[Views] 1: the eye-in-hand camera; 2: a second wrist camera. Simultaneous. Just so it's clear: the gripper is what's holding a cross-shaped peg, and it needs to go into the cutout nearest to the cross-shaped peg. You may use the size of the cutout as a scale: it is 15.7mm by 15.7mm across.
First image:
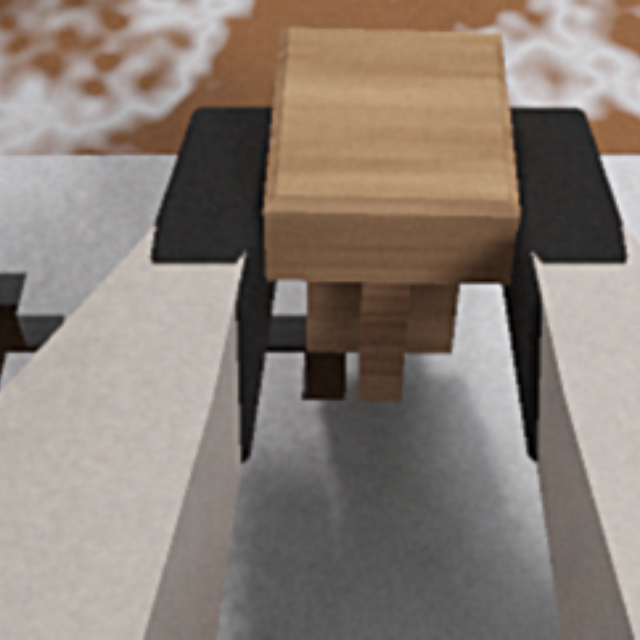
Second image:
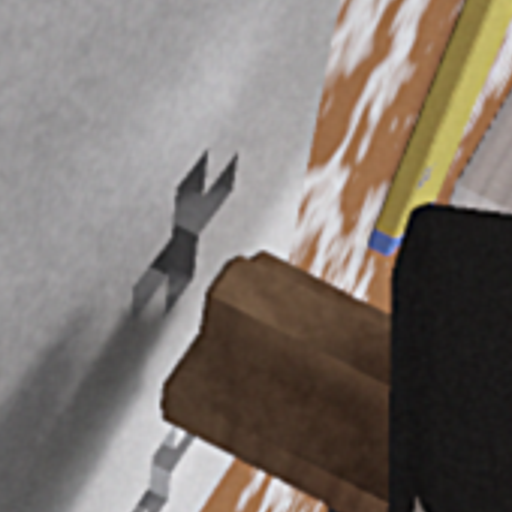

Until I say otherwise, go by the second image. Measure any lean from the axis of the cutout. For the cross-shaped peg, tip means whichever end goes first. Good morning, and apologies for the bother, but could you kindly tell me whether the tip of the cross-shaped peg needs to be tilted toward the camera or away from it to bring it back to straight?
Away

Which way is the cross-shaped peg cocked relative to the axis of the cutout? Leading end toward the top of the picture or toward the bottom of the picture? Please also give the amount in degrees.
0°

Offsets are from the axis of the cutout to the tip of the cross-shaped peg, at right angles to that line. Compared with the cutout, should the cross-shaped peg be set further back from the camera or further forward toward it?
Further forward

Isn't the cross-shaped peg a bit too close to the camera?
No

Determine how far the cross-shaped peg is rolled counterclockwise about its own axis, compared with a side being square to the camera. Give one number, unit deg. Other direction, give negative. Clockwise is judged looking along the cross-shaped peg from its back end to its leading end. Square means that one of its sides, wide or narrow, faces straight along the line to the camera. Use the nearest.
-33
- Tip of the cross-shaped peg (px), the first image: [379, 337]
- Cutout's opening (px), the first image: [326, 333]
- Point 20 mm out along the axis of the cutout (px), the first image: [320, 227]
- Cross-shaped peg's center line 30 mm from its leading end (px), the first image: [389, 160]
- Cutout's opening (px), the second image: [185, 236]
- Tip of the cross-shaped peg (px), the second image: [205, 328]
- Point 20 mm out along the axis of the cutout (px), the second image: [420, 354]
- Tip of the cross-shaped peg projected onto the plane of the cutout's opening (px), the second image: [163, 307]
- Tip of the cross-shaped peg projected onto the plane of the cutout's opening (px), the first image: [379, 356]

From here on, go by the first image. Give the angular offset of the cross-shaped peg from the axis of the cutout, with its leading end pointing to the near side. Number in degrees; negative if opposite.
+1
